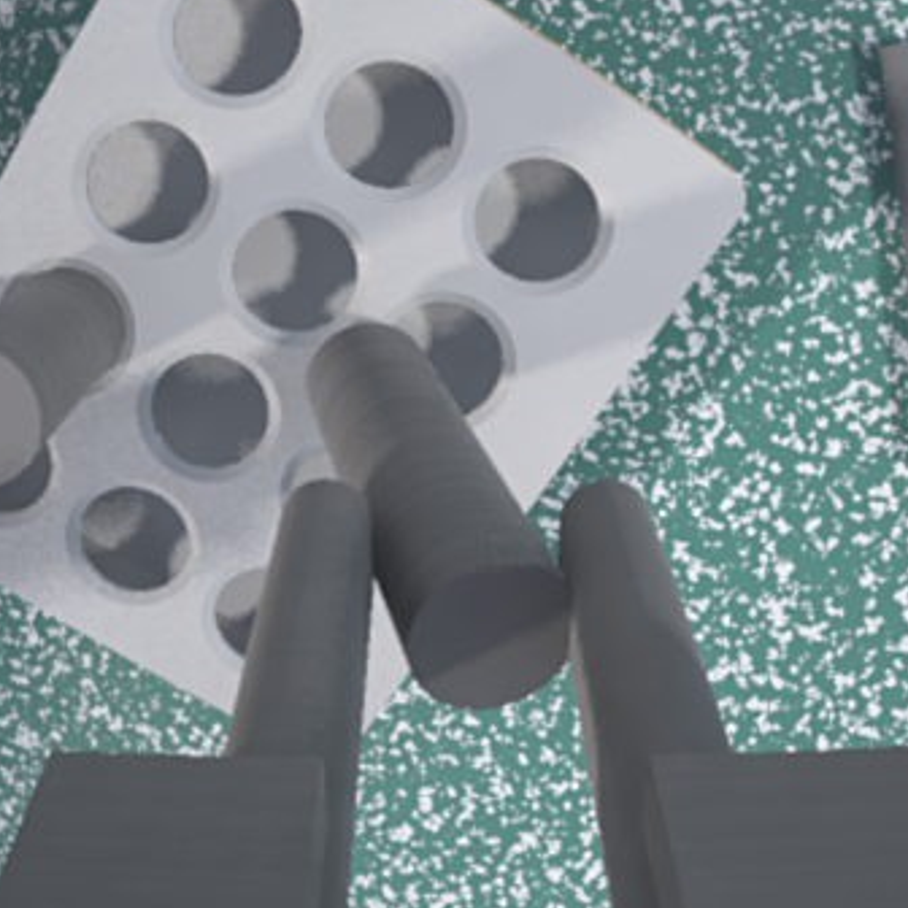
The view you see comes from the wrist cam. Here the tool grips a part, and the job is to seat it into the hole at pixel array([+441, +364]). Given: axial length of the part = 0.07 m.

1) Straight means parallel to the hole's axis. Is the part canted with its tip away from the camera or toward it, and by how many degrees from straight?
Tip toward the camera, 7°
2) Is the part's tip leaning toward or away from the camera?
It's leaning toward the camera.
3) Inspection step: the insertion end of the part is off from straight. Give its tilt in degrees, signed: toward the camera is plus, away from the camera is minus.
7°
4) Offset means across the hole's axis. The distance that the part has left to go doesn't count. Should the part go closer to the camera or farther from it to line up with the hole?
Closer
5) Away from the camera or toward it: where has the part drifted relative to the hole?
Away from it
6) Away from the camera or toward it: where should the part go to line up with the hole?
Toward it
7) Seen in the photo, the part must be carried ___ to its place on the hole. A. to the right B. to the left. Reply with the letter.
A
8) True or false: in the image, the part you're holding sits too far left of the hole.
True
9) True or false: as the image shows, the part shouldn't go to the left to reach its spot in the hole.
True
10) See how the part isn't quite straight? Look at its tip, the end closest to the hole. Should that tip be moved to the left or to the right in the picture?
Right
